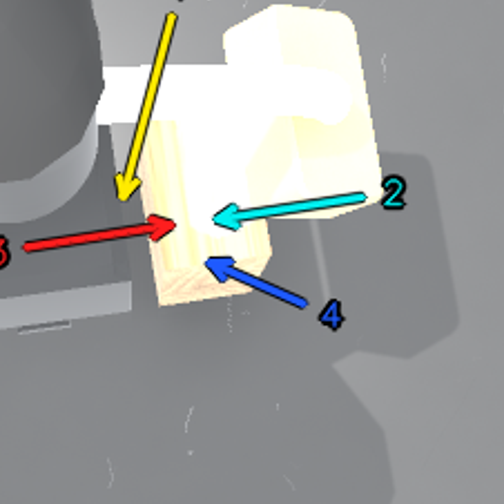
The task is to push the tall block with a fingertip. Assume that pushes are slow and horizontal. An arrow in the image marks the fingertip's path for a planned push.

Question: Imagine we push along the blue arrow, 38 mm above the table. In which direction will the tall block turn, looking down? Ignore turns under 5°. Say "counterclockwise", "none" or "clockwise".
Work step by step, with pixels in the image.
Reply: The push goes from [303, 303] to [210, 262].
In the image, it goes mostly left.
The center of mass is at [198, 205].
The push's line passes below the center of mass.
Pushing left, below the center of mass, turns it clockwise.
Answer: clockwise
